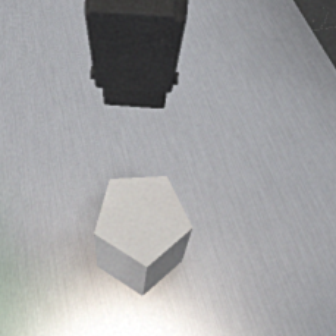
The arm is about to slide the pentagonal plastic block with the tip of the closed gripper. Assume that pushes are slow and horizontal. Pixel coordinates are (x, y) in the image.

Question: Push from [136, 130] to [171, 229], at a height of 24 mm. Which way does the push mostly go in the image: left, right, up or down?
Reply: down

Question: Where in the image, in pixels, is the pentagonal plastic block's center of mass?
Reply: [140, 233]

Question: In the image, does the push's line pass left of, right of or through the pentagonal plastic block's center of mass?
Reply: Right of it

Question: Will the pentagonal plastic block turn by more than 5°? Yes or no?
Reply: Yes
